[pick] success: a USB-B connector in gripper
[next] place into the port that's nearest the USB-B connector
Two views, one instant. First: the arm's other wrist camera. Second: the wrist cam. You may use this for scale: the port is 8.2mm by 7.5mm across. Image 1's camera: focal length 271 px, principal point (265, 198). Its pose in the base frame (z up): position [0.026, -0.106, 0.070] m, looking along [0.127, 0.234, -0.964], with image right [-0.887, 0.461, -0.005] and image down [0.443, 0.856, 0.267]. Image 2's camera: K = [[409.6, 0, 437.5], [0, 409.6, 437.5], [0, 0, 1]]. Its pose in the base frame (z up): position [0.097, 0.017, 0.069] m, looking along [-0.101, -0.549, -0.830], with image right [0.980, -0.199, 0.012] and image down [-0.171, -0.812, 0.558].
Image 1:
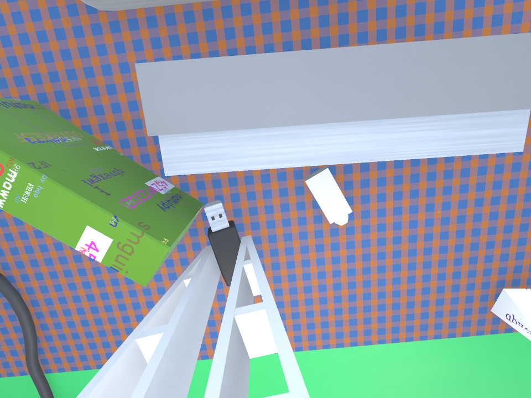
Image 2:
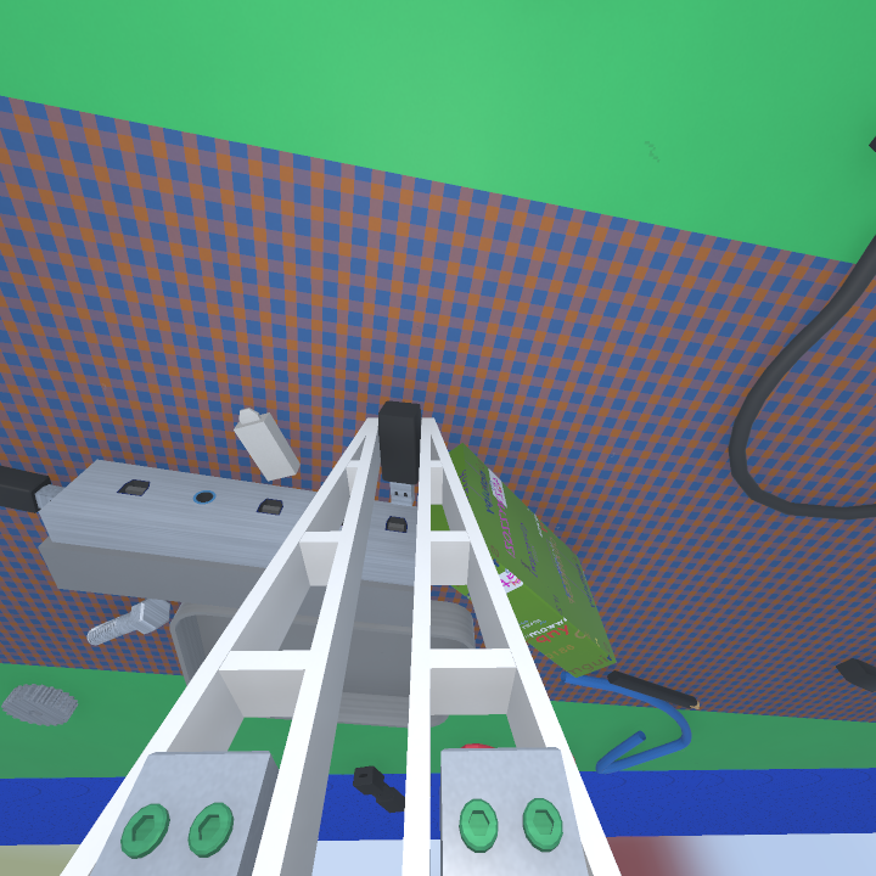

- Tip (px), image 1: (212, 203)
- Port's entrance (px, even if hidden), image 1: (210, 166)
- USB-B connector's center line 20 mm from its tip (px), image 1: (226, 242)
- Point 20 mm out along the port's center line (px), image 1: (215, 209)
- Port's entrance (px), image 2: (396, 524)
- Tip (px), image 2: (404, 499)
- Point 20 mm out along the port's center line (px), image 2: (404, 488)
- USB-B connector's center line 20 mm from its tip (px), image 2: (402, 457)
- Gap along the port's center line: 16.4 mm
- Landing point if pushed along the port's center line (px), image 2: (397, 528)
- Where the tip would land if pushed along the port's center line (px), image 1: (208, 167)
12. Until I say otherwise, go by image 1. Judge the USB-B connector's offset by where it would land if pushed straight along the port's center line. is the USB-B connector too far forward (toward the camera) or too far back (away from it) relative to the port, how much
too far forward, 2.2 mm
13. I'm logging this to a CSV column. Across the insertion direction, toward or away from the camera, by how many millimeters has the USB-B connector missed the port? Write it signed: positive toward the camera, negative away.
2.2
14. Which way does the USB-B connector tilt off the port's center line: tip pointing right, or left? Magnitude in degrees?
Left, 11°
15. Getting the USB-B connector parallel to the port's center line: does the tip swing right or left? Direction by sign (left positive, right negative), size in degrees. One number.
-11
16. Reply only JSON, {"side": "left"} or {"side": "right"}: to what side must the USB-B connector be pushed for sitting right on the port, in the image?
{"side": "right"}
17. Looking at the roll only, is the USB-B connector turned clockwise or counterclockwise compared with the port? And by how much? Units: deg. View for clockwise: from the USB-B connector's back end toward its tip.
Clockwise, 12°
